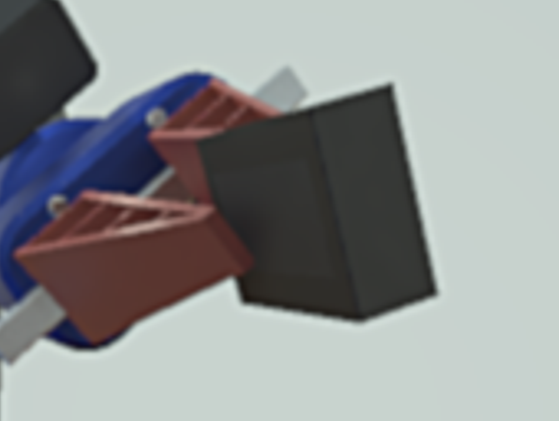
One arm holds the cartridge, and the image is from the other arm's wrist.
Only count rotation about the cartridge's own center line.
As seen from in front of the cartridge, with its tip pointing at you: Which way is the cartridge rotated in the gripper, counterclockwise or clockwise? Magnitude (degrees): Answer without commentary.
clockwise, 24°

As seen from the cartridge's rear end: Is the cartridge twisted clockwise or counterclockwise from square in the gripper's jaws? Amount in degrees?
counterclockwise, 24°

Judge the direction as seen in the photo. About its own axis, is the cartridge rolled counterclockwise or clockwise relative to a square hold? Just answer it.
clockwise

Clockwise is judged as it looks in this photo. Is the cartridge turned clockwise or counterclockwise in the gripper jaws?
clockwise
